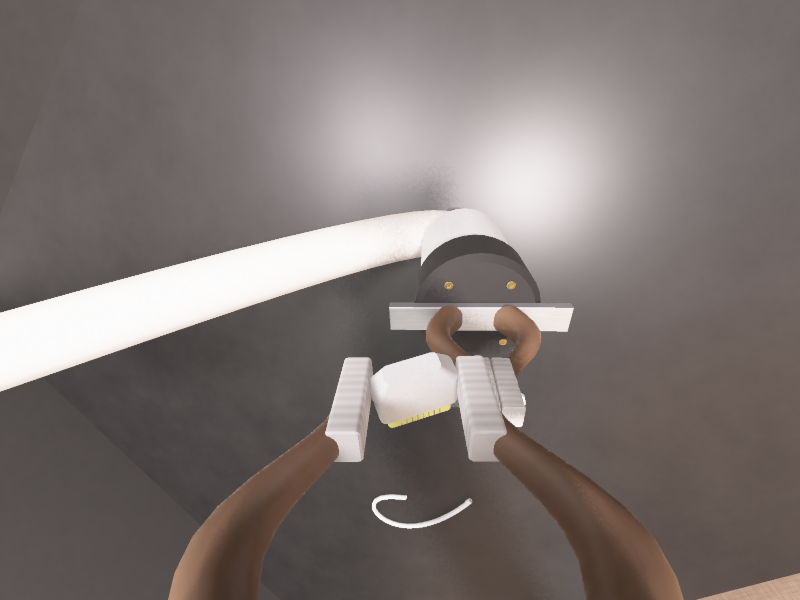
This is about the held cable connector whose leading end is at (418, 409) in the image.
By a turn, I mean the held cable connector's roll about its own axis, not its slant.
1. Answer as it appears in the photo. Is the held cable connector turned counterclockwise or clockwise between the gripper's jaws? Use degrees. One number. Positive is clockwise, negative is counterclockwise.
-16
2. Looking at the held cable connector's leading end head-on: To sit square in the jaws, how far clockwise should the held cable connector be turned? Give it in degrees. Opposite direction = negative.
-16
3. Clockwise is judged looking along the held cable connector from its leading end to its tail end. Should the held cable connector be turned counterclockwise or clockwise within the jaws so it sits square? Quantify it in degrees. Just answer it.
16 deg counterclockwise
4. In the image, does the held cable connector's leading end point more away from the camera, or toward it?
away
